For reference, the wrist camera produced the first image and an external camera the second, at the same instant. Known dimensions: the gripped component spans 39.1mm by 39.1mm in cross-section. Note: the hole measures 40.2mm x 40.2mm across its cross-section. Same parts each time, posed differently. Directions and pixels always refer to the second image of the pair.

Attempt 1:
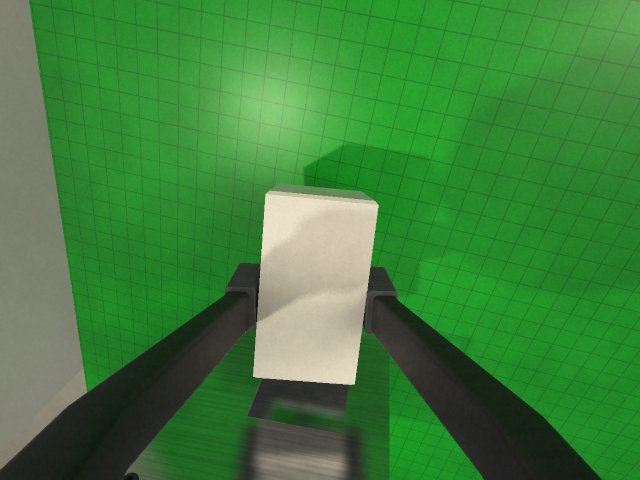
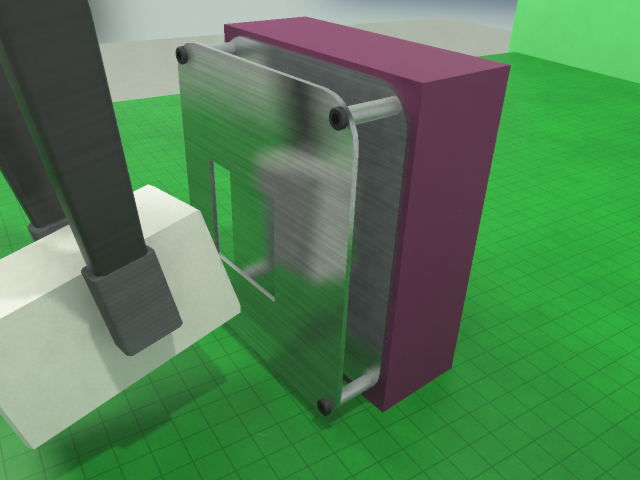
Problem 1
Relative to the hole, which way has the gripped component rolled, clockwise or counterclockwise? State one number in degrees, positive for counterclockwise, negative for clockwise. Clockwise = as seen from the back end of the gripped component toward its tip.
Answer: 10
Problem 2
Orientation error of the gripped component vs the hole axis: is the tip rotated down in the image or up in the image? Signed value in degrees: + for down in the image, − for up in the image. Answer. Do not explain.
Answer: -12
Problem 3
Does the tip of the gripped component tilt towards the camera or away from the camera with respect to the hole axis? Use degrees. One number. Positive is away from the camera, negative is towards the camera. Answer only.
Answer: -8
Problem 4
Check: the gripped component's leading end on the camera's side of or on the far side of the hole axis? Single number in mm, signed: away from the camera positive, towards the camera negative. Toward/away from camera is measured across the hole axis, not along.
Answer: -0.2
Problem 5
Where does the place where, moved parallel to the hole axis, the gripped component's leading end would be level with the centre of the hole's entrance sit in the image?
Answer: (241, 229)
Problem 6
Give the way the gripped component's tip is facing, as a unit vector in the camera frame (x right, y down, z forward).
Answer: [0.76, -0.49, 0.42]

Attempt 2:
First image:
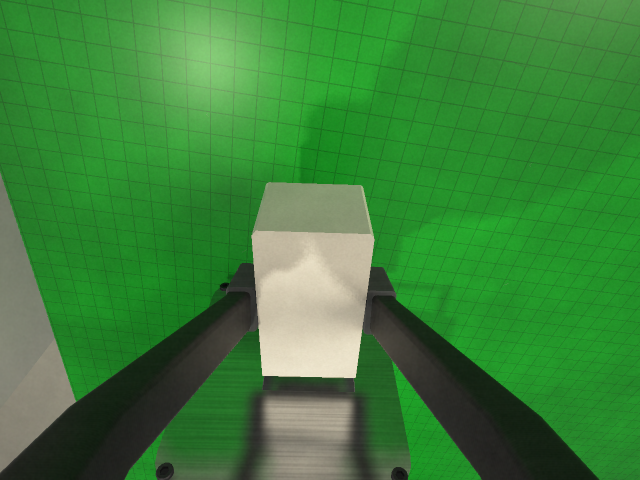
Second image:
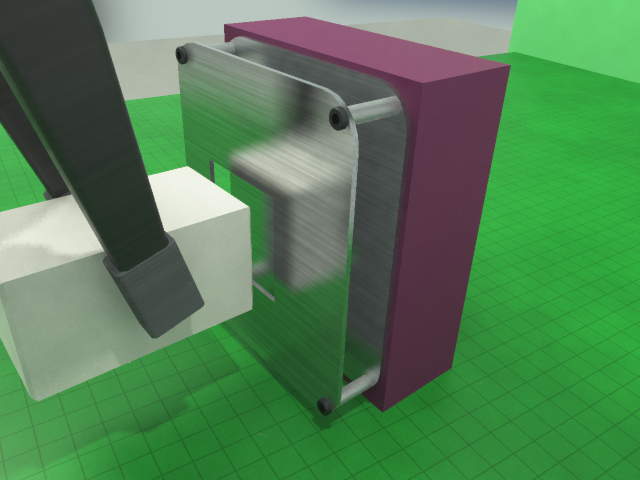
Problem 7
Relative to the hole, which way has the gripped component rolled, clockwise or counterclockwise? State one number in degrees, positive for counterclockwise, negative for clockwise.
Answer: 0
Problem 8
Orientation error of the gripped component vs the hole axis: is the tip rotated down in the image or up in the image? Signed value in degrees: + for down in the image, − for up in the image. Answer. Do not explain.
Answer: 0
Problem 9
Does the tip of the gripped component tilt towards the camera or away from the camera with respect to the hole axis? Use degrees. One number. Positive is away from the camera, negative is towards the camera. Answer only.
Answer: 0
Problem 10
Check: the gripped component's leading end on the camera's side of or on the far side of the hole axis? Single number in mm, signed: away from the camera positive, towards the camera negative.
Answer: 0.0
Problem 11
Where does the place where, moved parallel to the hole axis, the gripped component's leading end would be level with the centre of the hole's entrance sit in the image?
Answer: (241, 229)
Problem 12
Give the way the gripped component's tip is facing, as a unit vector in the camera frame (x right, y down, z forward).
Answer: [0.77, -0.29, 0.56]

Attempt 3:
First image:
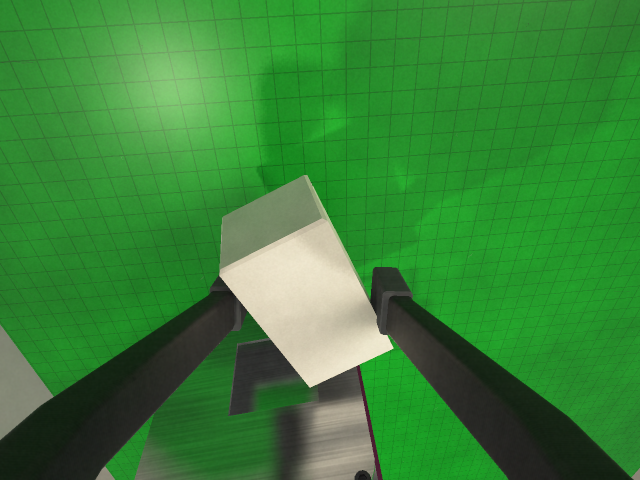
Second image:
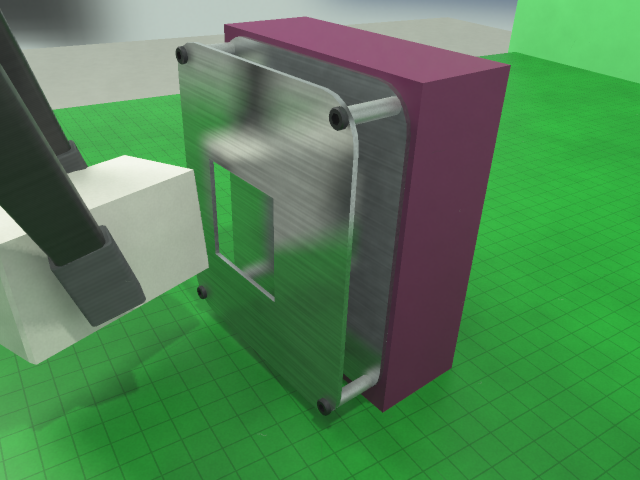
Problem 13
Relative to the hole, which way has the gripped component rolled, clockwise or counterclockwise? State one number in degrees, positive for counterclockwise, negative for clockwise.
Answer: 7
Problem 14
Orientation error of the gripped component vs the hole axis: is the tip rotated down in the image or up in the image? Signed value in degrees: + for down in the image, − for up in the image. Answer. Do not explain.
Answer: -7
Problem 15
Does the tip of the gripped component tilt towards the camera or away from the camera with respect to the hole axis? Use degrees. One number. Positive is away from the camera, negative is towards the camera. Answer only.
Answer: 13
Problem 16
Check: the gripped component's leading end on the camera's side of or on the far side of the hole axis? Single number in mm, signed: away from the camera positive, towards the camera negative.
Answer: 31.2
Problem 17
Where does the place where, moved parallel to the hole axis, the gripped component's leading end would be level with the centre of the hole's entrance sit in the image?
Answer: (194, 202)
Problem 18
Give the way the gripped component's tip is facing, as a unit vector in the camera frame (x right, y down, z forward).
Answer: [0.59, -0.38, 0.71]

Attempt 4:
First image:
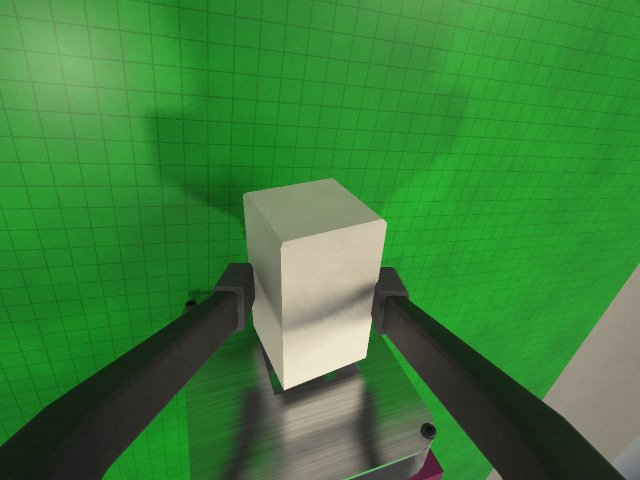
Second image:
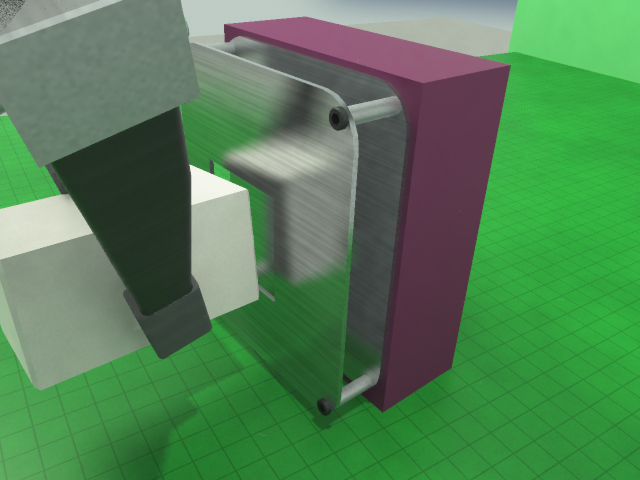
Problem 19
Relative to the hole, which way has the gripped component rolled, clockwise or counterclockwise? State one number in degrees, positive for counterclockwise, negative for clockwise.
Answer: 7
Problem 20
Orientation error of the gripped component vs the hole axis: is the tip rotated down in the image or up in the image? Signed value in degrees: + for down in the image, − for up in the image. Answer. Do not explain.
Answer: 0
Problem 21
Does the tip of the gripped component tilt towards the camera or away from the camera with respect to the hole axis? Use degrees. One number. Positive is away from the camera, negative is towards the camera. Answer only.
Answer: 0
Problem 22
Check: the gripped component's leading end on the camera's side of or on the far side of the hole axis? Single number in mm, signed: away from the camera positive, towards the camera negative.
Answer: -1.1
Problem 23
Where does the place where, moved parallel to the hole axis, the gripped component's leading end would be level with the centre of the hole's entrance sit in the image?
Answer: (240, 223)
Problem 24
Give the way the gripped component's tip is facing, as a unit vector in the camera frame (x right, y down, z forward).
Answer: [0.78, -0.29, 0.56]

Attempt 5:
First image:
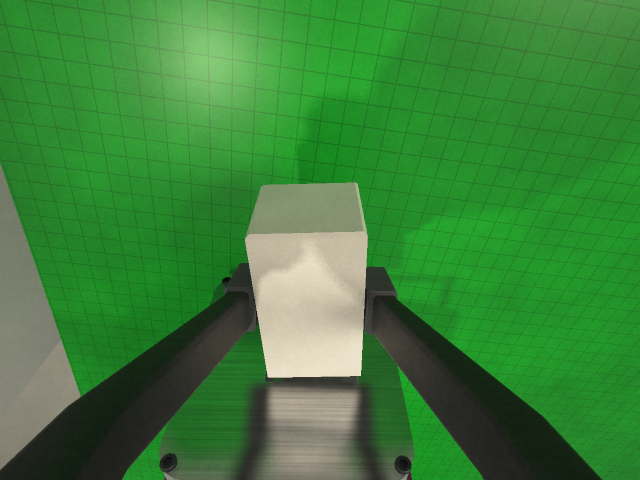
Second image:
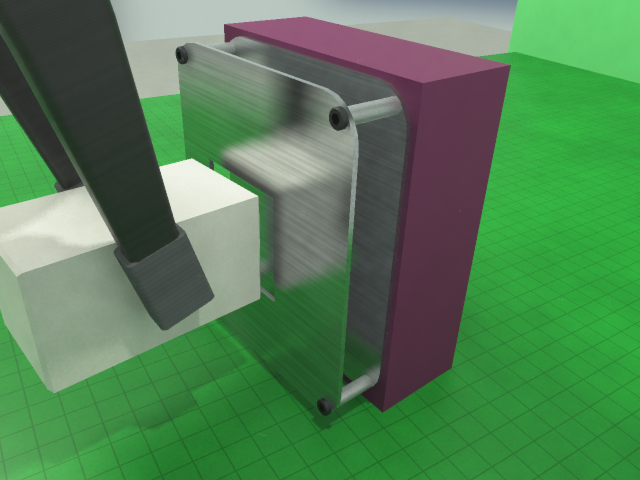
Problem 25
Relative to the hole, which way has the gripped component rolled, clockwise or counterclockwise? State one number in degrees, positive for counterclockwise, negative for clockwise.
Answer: 0
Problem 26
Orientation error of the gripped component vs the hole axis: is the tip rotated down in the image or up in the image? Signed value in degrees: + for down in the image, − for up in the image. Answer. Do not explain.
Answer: -1
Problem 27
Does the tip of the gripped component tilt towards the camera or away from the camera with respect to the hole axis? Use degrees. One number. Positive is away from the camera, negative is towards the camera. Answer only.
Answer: 2
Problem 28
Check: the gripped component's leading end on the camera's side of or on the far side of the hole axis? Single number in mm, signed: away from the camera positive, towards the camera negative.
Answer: 0.1
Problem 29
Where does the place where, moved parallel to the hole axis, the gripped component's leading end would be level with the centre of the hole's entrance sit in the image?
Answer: (239, 223)
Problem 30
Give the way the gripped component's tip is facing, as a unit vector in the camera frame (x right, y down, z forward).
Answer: [0.74, -0.31, 0.59]

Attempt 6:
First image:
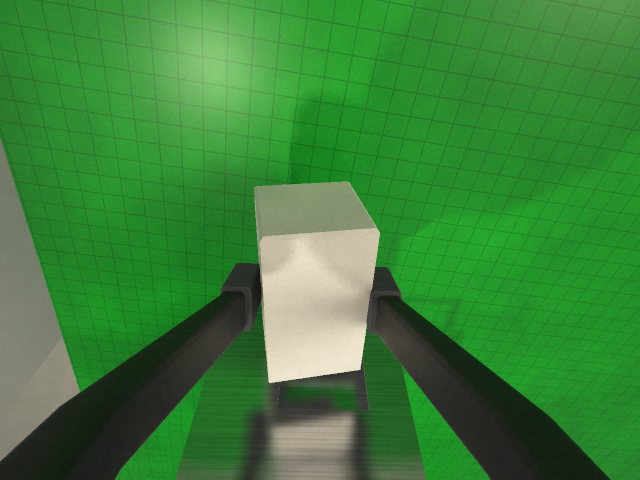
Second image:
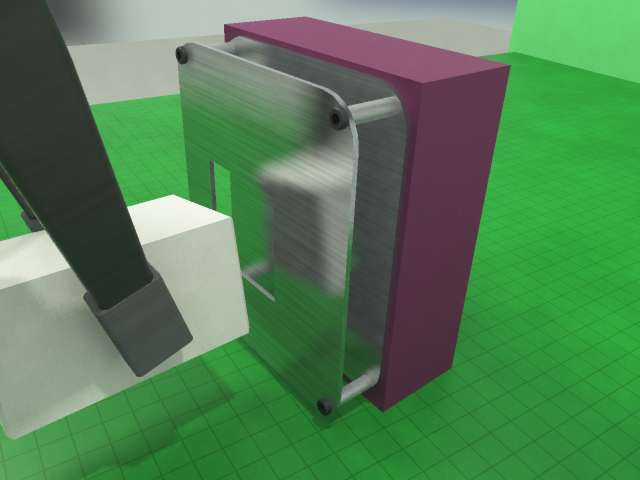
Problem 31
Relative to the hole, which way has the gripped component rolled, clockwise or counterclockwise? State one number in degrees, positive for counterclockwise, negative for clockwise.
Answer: 11
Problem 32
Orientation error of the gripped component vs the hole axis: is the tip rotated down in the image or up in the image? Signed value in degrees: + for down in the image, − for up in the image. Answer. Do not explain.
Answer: 0
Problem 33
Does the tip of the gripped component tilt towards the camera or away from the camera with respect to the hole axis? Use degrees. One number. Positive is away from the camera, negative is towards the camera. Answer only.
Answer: 0
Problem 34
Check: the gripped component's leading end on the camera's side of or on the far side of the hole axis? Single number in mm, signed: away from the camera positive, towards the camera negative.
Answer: -4.9
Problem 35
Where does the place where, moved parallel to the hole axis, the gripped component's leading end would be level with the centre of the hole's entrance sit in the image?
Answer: (253, 245)
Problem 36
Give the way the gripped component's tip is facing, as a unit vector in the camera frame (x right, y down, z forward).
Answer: [0.77, -0.29, 0.56]
